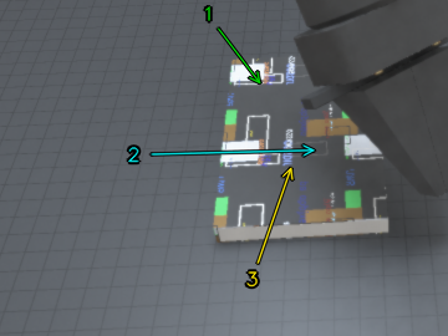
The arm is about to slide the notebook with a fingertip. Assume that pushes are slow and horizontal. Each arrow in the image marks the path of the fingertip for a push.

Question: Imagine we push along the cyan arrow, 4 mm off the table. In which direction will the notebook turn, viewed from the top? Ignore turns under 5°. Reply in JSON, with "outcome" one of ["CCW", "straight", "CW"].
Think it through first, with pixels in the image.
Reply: The push goes from [151, 154] to [313, 150].
In the image, it goes mostly right.
The center of mass is at [303, 138].
The push's line passes below the center of mass.
Pushing right, below the center of mass, turns it counterclockwise.
Answer: {"outcome": "CCW"}
